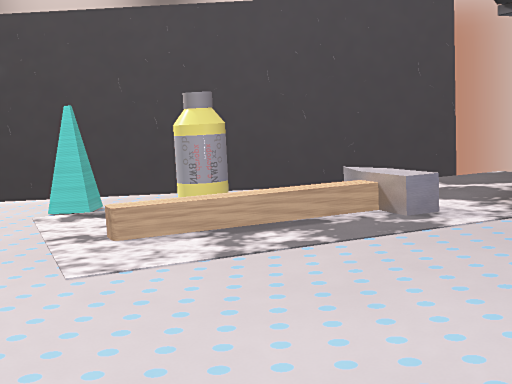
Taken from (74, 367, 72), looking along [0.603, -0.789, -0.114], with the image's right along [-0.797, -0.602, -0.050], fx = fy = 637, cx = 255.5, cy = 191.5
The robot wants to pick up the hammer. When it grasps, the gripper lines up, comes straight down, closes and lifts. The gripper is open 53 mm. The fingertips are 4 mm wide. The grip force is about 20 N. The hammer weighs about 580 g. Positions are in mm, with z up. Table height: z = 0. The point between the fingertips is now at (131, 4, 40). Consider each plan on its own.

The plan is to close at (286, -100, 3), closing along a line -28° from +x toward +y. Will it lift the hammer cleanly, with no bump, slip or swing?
No.

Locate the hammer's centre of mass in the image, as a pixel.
(373, 190)

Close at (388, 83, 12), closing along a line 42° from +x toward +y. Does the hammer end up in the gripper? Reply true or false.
false

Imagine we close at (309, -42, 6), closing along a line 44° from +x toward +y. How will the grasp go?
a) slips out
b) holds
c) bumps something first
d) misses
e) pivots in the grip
c

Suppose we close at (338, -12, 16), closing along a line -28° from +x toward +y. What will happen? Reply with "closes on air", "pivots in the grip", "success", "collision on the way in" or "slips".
pivots in the grip

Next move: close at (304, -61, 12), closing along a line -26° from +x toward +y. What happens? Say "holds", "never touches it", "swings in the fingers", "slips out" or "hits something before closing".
holds

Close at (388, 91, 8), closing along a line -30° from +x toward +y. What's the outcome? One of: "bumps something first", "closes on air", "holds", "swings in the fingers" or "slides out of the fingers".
swings in the fingers

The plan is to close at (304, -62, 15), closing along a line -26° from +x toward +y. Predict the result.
It's held firmly, and lifts cleanly.

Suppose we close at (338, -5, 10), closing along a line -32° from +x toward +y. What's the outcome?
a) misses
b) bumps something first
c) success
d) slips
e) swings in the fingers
e

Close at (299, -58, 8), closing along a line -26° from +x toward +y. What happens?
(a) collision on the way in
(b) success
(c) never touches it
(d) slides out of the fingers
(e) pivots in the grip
b
